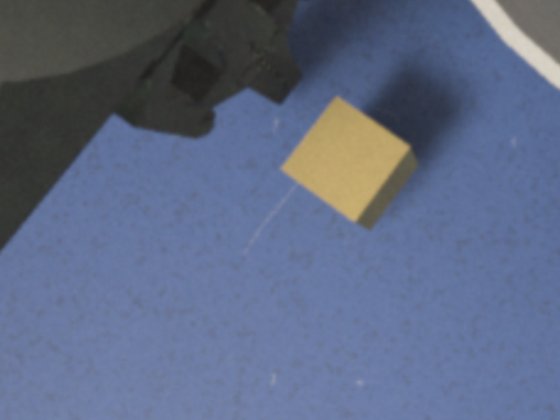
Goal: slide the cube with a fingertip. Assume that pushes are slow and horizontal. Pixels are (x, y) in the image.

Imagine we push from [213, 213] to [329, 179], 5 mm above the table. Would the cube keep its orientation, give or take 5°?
No
